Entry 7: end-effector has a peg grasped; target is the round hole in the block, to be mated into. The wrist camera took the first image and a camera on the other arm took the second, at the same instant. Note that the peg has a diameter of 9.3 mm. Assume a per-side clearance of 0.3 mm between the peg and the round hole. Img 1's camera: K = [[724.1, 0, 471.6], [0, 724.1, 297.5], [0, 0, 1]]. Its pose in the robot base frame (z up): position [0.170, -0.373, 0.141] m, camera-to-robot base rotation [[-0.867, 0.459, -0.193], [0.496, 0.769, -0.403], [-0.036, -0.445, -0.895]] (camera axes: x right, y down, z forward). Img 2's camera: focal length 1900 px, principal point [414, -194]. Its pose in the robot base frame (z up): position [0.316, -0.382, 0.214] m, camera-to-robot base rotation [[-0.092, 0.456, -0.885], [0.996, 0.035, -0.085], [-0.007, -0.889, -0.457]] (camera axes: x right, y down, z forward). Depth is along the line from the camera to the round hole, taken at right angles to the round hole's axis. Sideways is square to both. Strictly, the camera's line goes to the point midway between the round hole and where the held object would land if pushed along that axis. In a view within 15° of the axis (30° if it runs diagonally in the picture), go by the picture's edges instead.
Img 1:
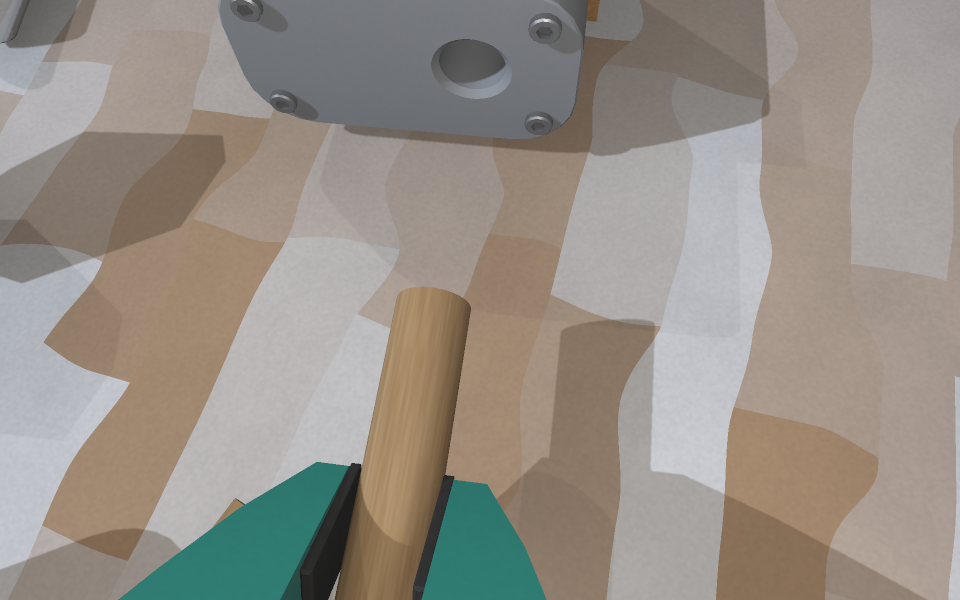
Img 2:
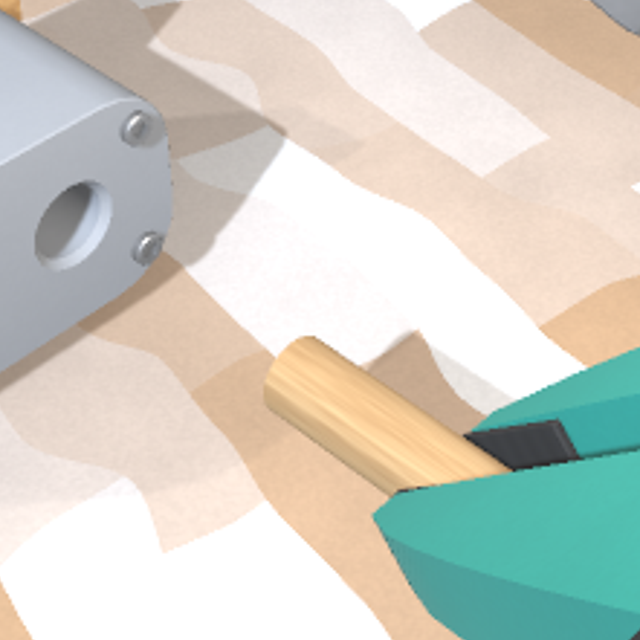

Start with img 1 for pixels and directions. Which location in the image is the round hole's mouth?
[471, 70]
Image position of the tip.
[433, 304]
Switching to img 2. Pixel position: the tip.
[293, 373]
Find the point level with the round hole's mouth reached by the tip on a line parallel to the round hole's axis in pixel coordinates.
[78, 221]
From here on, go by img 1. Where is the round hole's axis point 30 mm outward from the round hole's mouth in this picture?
[439, 244]
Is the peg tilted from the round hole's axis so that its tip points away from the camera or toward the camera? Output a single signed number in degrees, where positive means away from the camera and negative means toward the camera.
0
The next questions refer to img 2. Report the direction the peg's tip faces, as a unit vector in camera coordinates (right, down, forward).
[-0.73, -0.31, 0.61]
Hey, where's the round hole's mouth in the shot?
[73, 225]
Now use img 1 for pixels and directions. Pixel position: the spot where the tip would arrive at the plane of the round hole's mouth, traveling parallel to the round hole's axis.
[476, 69]
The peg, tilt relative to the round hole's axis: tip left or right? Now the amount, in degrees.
0°
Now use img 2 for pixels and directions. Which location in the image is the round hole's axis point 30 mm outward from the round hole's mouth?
[236, 341]
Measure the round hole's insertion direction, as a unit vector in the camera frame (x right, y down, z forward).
[-0.73, -0.31, 0.61]
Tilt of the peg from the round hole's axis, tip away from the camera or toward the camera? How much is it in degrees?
0°
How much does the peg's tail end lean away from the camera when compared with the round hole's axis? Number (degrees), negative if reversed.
0
